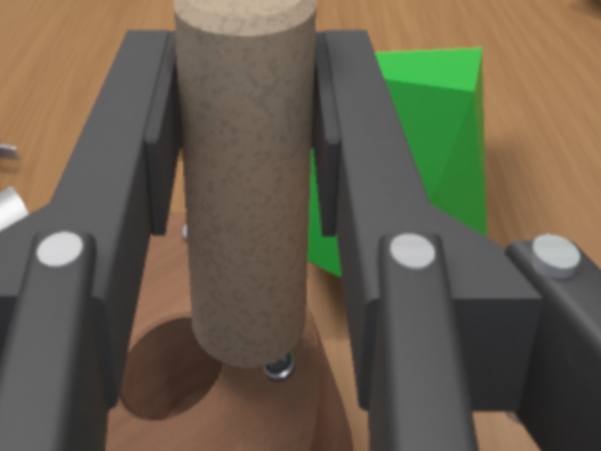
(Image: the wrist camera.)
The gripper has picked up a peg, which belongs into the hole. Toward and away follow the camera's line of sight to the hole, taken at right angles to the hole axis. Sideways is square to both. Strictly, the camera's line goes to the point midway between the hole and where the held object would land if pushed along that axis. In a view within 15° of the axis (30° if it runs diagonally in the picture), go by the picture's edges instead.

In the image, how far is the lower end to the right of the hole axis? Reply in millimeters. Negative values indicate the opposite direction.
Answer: 17.6
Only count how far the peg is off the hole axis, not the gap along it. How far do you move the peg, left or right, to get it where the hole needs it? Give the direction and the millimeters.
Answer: 17.6 mm left
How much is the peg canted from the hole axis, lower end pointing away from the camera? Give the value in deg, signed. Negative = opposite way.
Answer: 7
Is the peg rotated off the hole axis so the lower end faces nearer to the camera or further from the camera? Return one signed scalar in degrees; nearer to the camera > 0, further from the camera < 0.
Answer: -7
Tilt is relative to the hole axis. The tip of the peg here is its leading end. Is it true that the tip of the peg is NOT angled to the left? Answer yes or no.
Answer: no
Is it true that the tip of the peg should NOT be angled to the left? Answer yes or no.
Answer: yes
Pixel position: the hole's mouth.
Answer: [169, 362]
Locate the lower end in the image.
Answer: [248, 322]
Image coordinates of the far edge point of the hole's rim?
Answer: [155, 323]
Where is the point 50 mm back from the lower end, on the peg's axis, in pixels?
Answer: [246, 118]
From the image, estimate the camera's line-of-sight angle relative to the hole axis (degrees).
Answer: 43 degrees
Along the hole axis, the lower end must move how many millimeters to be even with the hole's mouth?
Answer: 5.8 mm
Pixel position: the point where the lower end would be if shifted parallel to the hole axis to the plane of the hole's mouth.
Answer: [256, 341]
